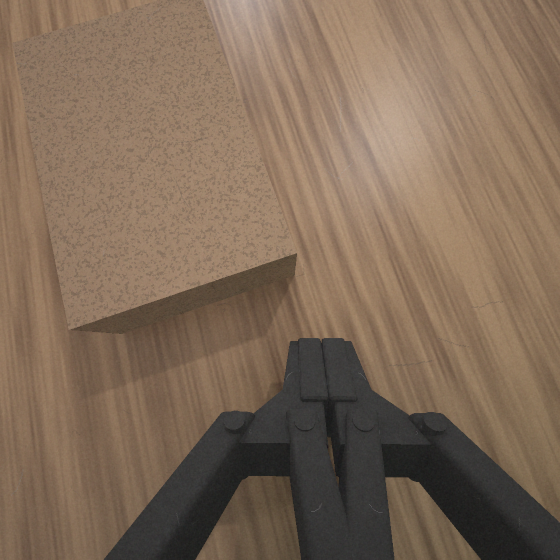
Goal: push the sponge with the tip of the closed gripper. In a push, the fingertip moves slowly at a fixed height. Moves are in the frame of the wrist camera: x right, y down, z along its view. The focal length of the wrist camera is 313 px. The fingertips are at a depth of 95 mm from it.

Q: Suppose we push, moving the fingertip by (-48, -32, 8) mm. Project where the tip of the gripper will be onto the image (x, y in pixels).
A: (170, 254)

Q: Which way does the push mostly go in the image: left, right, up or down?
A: left

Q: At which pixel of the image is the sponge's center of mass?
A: (160, 164)

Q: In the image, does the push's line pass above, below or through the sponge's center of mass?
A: Below it

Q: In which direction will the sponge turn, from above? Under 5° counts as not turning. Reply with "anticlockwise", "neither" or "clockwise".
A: clockwise
